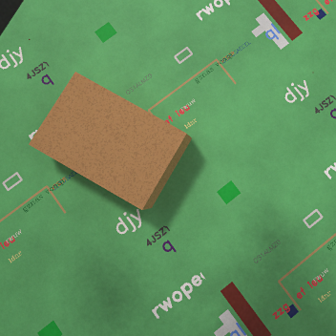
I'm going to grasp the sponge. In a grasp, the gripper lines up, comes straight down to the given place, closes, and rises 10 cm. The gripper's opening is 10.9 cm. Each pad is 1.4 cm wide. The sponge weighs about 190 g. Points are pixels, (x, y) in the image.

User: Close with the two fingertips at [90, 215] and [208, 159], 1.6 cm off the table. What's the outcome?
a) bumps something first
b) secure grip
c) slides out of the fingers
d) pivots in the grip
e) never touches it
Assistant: c
